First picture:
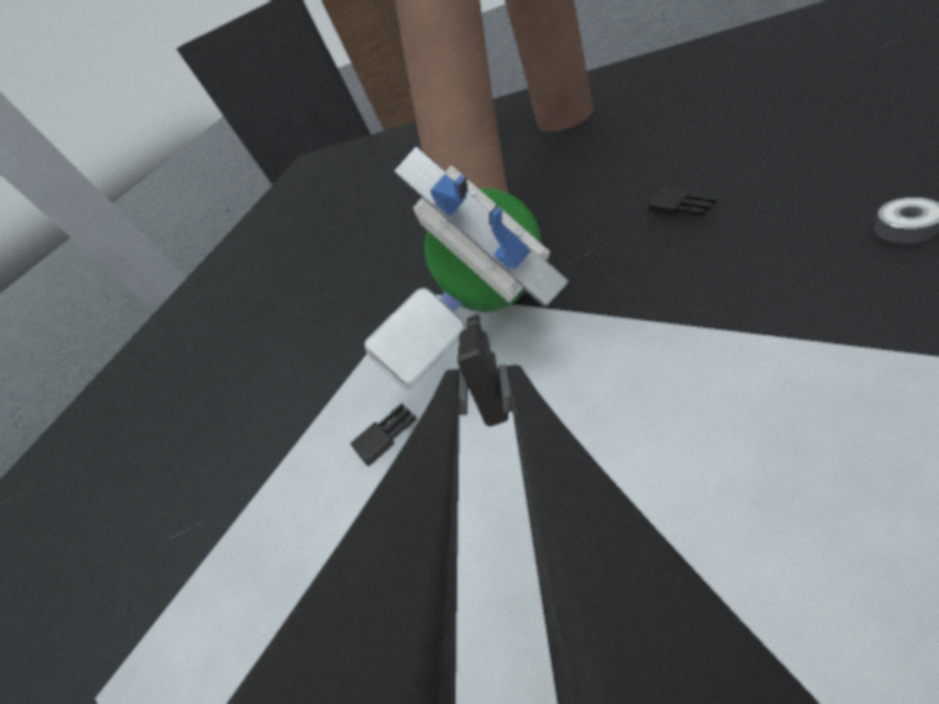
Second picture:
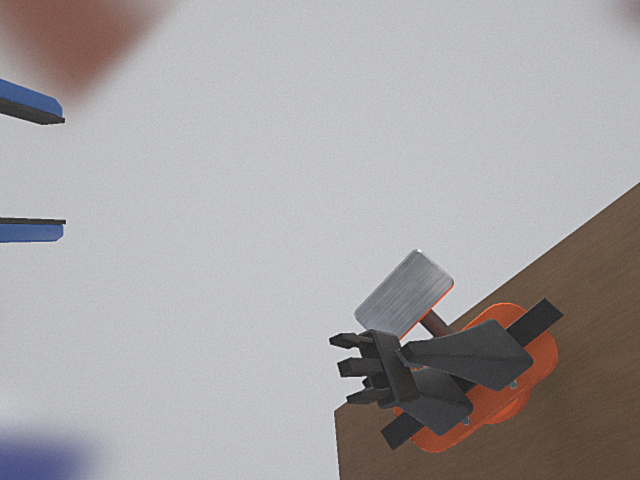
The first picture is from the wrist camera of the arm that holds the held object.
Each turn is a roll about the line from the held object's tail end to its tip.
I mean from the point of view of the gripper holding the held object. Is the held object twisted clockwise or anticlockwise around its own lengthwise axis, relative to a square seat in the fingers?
Anticlockwise
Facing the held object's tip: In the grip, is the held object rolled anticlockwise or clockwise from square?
Clockwise
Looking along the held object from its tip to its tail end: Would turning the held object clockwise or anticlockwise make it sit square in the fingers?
Anticlockwise
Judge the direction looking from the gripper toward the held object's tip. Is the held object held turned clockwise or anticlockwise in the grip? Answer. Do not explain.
Anticlockwise
